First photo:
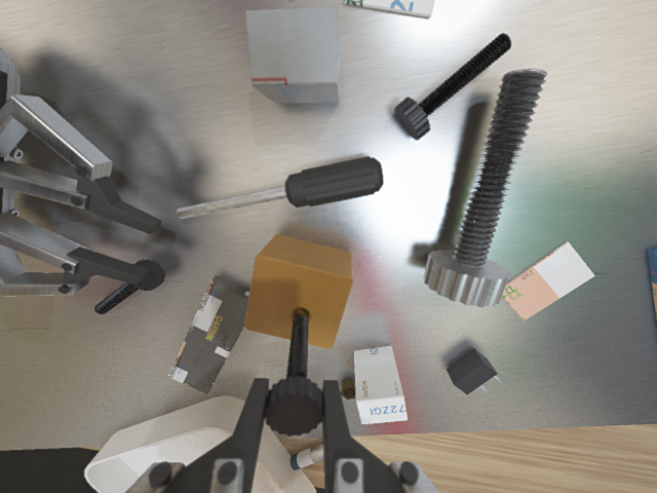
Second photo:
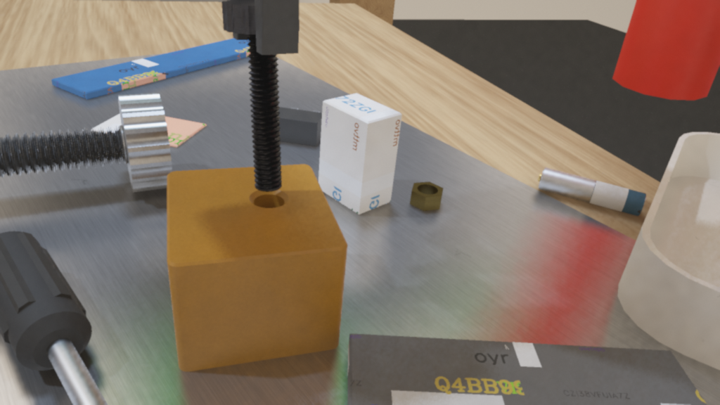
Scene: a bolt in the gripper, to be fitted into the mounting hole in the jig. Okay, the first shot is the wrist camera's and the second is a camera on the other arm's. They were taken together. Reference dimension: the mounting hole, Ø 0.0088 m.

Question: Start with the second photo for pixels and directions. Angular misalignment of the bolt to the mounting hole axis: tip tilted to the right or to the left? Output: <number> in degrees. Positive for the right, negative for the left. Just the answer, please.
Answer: 2
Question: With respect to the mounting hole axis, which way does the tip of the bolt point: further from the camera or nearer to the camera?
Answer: Nearer
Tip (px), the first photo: x=300, y=320
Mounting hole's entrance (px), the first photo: x=300, y=316
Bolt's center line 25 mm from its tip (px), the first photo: x=298, y=357
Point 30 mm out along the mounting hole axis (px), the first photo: x=288, y=360
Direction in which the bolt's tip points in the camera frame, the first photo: [-0.06, -0.34, 0.94]
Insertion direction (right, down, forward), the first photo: [0.06, -0.33, 0.94]
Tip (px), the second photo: x=268, y=186
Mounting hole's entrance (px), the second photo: x=269, y=198
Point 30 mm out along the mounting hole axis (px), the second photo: x=269, y=99
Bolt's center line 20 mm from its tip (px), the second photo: x=265, y=119
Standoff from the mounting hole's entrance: 0.003 m
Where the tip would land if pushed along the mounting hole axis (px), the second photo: x=268, y=196
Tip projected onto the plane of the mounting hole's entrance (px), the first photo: x=301, y=316
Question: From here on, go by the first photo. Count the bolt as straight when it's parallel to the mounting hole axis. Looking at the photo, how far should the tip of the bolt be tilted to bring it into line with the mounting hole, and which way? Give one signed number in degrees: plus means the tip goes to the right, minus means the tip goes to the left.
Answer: 7°
